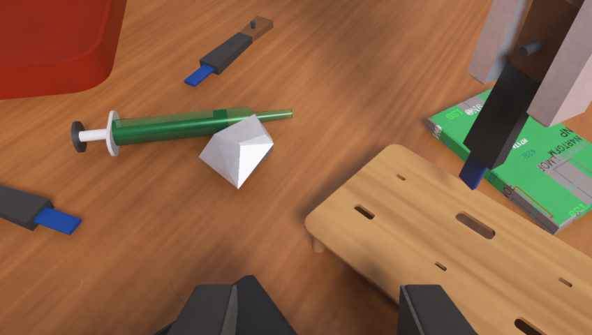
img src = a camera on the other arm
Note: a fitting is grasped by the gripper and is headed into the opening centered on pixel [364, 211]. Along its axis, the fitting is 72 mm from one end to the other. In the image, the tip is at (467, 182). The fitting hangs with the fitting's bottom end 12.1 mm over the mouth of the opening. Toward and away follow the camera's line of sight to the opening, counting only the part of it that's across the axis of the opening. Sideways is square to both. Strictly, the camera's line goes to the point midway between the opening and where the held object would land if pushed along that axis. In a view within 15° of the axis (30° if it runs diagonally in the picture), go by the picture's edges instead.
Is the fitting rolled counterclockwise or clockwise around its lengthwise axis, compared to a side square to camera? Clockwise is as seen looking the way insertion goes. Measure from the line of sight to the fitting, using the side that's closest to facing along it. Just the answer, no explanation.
clockwise
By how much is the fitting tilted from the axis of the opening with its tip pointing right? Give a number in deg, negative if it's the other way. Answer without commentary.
-1.9
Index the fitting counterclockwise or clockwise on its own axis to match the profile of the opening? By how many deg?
counterclockwise, 16.4 degrees
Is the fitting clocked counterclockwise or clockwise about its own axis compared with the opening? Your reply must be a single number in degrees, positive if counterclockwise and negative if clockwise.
-16.4
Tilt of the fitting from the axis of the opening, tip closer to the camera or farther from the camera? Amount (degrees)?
farther, 6.0 degrees
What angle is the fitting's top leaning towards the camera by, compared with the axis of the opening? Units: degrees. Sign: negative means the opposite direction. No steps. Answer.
6.0
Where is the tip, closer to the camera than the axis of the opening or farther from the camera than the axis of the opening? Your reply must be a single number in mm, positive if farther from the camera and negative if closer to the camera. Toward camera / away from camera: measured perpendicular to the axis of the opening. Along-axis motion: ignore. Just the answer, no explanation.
17
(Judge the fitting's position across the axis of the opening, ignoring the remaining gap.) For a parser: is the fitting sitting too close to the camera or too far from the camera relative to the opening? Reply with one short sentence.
It is too far from the camera.
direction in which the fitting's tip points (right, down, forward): [0.01, 0.59, 0.81]
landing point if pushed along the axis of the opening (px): (457, 203)
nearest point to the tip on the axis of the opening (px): (368, 190)
